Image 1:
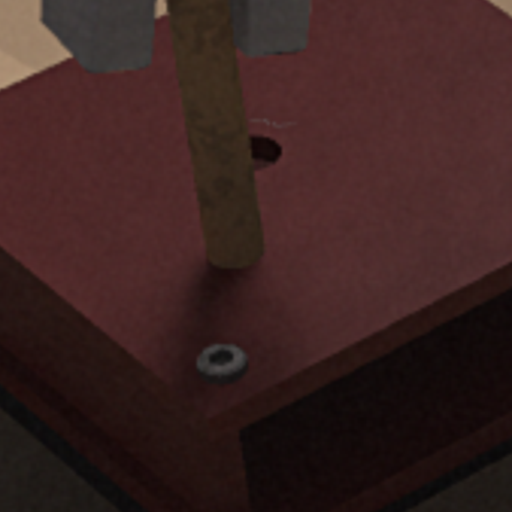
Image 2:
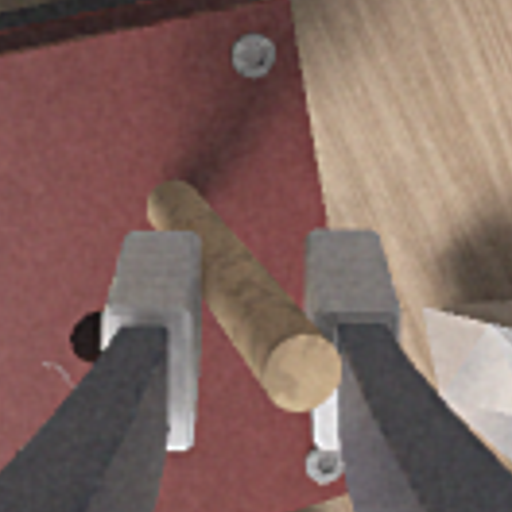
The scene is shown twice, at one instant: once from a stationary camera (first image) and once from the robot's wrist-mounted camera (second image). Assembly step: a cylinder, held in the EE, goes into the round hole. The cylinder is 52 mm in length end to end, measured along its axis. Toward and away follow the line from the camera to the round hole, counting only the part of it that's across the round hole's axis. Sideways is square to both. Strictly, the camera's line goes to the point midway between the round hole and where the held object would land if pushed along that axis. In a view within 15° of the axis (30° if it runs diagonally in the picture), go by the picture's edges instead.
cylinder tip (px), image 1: (235,250)
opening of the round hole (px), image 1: (252,153)
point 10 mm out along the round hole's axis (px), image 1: (240,77)
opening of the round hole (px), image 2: (98,337)
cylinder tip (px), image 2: (173,205)
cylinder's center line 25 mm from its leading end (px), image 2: (223,270)
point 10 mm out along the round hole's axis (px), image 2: (111,369)
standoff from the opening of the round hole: 0.2 mm
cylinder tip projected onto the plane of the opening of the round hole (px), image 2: (172,205)
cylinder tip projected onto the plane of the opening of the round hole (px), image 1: (235,251)
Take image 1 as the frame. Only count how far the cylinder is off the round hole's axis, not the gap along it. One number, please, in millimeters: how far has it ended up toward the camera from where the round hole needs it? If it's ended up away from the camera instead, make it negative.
+16.9 mm
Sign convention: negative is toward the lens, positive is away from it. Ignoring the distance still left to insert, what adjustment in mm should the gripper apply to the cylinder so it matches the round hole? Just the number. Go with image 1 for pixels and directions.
16.9
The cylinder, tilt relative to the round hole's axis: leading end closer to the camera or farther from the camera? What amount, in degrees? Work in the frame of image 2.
0°
